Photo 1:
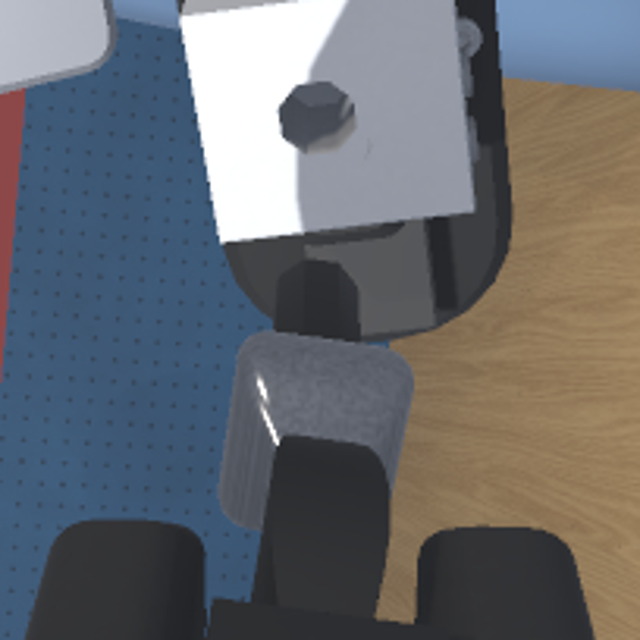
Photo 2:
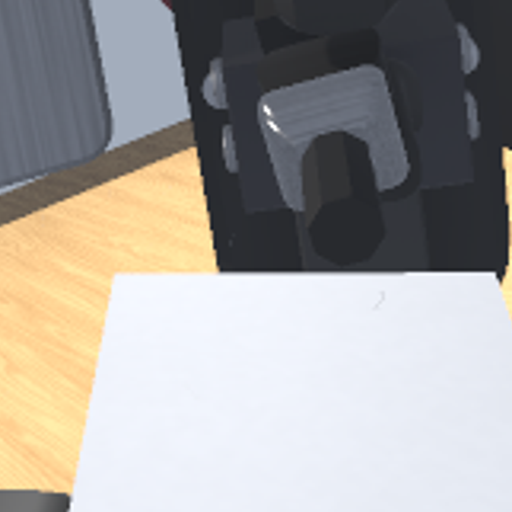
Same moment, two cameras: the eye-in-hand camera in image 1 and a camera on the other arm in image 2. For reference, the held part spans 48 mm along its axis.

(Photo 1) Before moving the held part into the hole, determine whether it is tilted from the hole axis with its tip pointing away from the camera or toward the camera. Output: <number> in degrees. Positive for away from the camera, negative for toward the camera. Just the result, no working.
0

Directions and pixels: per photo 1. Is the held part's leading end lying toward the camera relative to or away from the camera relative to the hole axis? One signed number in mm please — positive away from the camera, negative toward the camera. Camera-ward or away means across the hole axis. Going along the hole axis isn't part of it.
3.8

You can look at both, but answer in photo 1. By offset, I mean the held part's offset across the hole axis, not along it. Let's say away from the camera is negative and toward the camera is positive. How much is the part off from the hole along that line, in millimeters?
-3.8 mm

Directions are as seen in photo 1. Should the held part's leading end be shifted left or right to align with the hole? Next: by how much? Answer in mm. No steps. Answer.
0.1 mm left
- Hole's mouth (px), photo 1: (317, 118)
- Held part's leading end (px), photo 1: (316, 294)
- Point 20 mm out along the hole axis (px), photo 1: (315, 225)
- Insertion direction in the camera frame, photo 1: [0.02, -0.40, 0.92]
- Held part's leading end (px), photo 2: (346, 231)
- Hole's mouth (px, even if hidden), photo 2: (300, 428)
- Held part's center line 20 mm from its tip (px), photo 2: (330, 120)
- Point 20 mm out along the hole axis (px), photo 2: (290, 253)
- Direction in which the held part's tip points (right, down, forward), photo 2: [0.02, 0.37, -0.93]
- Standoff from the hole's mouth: 22.2 mm
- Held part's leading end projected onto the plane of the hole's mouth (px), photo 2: (372, 420)
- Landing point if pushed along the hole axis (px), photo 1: (317, 164)
